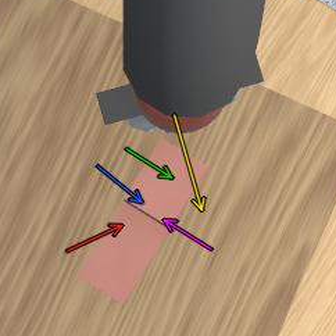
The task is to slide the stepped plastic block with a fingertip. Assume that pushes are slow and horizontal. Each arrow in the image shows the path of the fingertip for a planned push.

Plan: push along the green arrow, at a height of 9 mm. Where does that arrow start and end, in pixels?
From [126, 148] to [171, 177]

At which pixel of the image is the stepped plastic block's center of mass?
[149, 211]

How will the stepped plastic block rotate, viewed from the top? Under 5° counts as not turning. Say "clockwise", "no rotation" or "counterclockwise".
clockwise
